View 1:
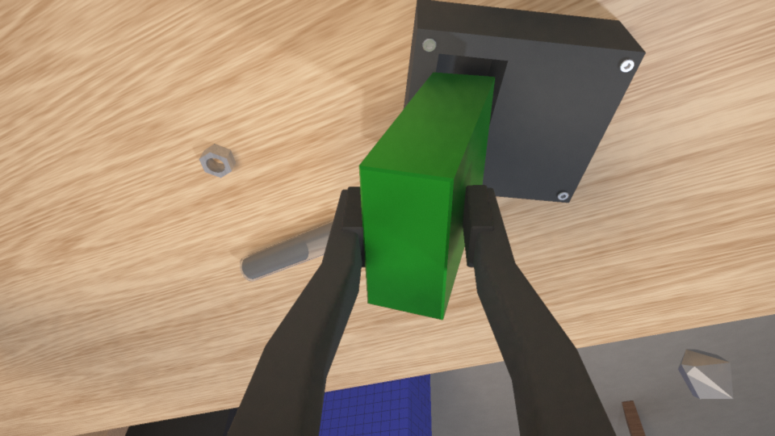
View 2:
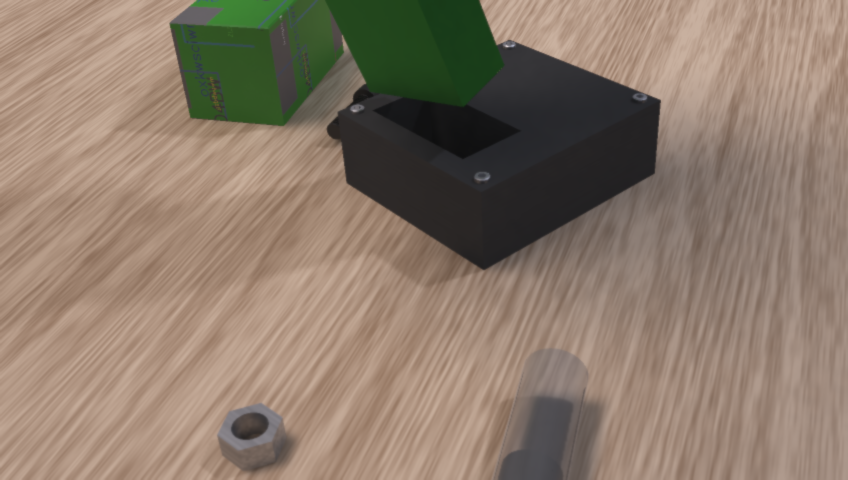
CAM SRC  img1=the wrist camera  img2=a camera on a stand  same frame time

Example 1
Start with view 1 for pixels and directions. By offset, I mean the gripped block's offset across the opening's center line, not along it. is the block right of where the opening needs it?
no
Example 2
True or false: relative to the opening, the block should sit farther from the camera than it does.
True
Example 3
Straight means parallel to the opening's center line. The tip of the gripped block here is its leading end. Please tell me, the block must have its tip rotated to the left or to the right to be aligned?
To the left.
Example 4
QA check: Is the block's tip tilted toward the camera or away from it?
The tip is tilted 13° away from the camera.
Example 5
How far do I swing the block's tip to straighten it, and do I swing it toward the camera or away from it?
13°, toward the camera
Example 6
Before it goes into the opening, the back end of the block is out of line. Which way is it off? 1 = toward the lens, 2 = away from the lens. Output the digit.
1
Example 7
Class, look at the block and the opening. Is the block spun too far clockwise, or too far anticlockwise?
anticlockwise
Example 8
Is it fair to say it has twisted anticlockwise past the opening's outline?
Yes
